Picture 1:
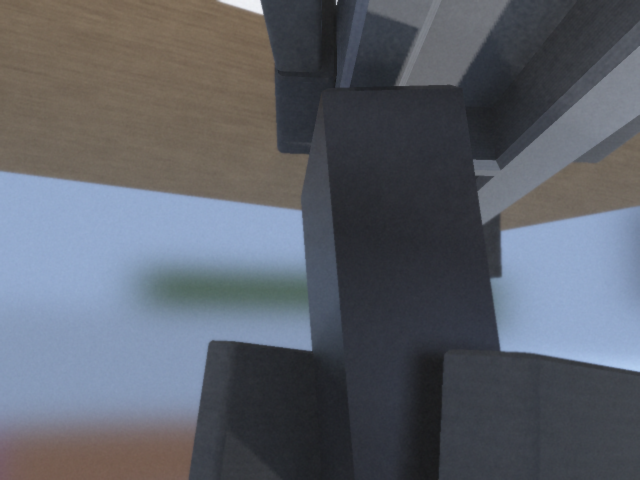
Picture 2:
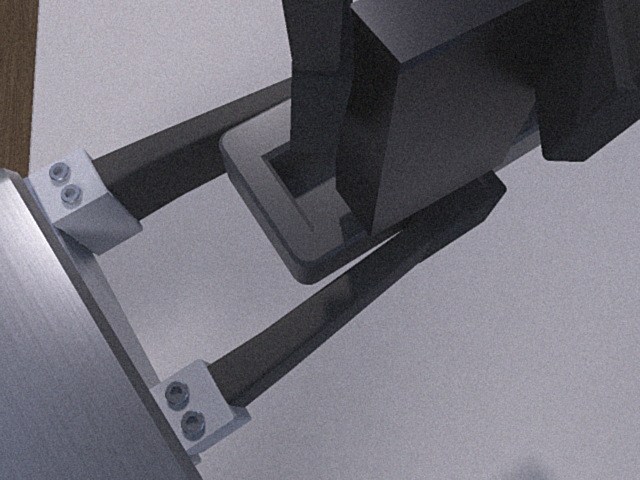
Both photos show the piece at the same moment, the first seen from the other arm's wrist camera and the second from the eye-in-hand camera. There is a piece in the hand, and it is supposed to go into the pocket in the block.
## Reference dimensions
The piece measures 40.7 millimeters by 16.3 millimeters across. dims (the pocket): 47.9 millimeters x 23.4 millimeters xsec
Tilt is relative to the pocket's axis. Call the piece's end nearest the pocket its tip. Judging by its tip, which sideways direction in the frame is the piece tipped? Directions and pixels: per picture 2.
Right

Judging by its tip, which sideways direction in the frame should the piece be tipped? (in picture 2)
Left

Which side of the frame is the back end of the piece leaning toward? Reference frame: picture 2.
Left

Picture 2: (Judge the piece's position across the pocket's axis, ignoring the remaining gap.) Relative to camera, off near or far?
Near

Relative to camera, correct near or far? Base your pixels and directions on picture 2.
Far

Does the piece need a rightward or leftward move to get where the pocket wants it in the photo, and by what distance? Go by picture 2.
Leftward, 16.0 mm

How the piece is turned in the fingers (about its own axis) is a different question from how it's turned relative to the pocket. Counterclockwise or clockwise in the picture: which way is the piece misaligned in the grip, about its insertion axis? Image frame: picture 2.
counterclockwise

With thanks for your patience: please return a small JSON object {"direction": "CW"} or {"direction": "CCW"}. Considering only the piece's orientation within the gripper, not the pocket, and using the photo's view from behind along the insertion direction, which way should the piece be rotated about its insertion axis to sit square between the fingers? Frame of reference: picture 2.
{"direction": "CW"}

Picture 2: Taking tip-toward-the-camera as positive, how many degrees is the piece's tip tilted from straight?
4 degrees

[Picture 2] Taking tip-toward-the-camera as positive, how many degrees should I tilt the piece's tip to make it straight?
-4 degrees

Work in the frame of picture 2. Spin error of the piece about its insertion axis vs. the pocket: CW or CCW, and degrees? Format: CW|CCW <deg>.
CW 2

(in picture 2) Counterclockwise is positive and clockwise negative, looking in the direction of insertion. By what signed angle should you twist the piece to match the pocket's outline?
+2°
